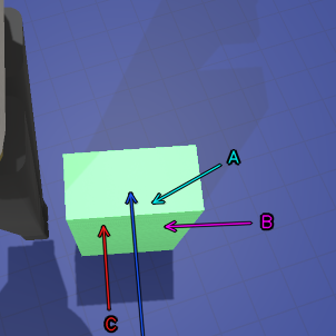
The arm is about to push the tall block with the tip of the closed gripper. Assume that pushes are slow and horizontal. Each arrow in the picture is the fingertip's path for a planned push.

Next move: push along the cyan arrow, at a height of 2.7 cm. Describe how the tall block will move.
It slides along with almost no turn.
